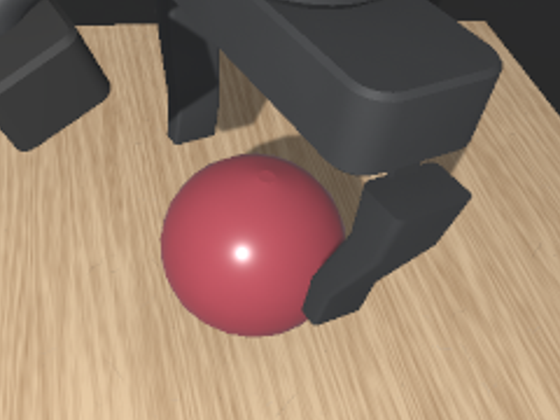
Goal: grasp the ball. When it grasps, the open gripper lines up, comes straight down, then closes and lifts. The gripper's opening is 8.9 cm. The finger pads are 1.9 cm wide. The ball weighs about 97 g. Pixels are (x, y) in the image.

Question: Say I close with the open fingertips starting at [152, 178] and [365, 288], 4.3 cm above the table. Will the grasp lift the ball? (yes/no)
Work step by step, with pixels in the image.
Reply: Way in: clear.
The fingers overlap it by 2.5 cm from their tips.
Width at the pads: 6.5 cm
Once gripped, the pads press on it about 10° from head-on.
Weight: about 97 g
Center of mass: [251, 245], 0.2 cm horizontally from the middle of where it's gripped
The pads can hold that.
Answer: yes
